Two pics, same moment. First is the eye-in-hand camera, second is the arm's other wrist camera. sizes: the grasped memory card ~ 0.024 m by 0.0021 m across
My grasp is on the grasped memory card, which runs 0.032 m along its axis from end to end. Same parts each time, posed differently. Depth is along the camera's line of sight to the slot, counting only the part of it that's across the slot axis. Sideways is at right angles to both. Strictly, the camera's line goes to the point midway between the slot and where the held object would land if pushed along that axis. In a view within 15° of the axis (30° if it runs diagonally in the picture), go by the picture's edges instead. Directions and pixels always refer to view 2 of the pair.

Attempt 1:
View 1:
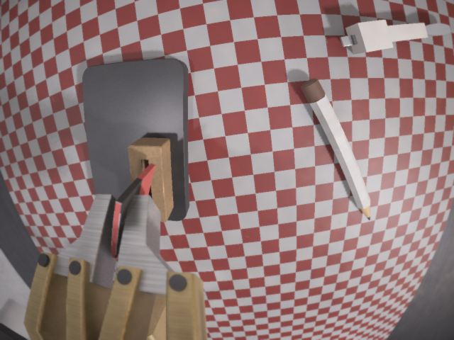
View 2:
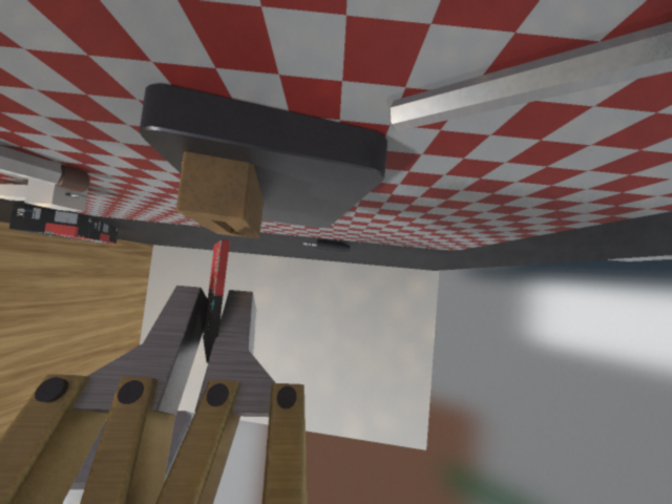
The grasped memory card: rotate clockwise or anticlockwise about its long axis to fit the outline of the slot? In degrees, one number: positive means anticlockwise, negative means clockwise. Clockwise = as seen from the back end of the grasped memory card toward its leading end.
18

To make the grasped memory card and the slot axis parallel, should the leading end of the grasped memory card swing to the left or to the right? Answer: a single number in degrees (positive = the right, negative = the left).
0

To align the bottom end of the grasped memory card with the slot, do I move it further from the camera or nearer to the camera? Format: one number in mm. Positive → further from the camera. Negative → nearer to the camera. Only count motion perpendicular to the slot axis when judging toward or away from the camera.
-1

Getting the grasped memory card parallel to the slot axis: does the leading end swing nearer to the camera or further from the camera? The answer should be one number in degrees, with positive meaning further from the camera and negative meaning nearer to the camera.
0

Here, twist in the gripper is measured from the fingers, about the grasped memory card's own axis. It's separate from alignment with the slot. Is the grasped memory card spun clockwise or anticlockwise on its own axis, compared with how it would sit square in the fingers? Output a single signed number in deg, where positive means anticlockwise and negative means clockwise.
-22
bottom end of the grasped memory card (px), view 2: (221, 242)

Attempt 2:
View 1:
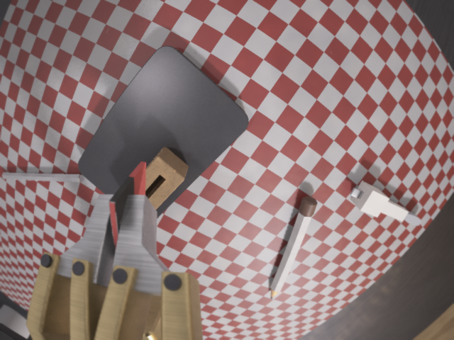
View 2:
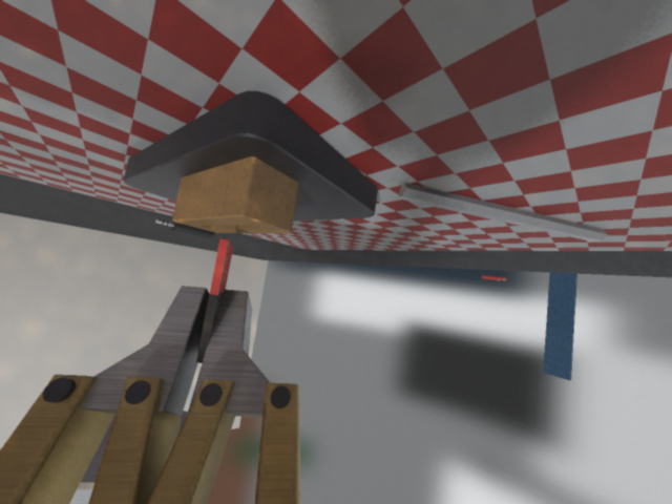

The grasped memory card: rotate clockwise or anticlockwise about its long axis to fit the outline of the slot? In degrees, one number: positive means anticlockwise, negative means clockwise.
-35

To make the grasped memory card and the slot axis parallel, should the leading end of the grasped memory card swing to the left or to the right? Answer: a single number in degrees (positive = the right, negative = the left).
0

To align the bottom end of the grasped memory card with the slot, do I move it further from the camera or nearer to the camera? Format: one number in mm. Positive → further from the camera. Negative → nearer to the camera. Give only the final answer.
-6

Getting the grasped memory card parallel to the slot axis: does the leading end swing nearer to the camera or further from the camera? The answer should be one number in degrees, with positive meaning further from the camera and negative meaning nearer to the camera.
0

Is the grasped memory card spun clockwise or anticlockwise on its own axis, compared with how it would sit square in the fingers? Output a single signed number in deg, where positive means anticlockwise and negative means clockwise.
-12
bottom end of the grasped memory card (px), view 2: (227, 243)
